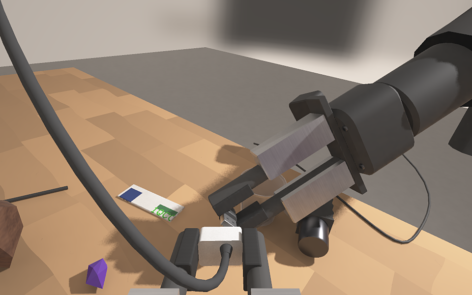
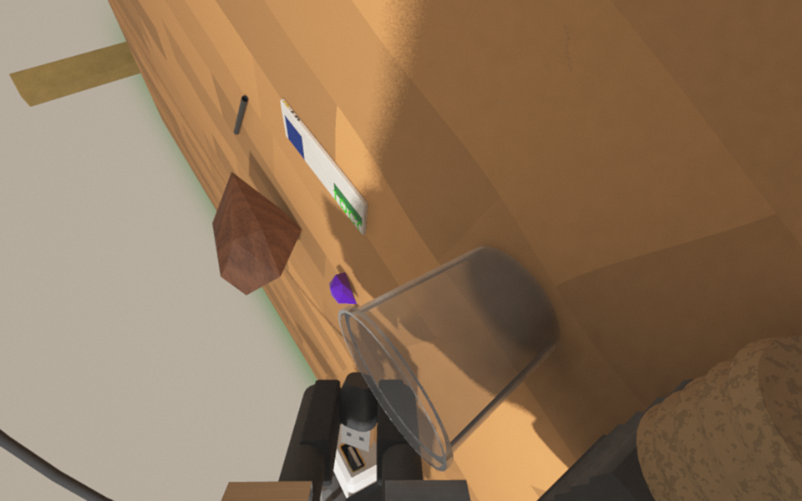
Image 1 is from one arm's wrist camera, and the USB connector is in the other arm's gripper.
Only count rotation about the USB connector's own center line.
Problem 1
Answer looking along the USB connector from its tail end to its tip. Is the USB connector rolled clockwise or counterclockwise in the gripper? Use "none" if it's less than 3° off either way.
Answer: clockwise
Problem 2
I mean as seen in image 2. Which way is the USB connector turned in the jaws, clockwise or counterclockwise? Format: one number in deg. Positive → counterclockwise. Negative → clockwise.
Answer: -21.3
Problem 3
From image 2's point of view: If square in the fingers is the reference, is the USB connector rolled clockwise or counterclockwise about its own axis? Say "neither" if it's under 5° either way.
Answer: clockwise
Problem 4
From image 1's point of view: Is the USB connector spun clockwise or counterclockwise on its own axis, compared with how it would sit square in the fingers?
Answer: counterclockwise
